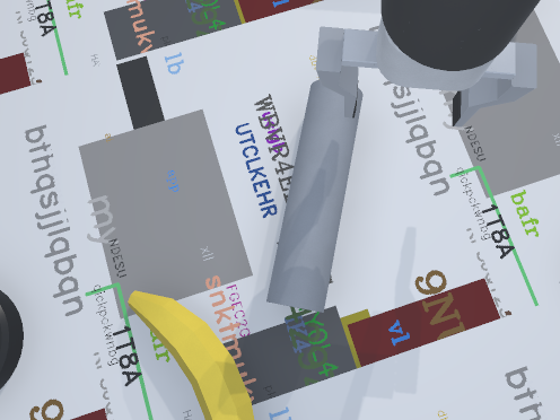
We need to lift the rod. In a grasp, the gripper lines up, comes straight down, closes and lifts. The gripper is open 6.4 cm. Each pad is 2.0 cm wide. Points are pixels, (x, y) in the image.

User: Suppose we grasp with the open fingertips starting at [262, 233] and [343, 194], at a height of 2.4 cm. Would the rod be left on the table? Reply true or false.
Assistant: true
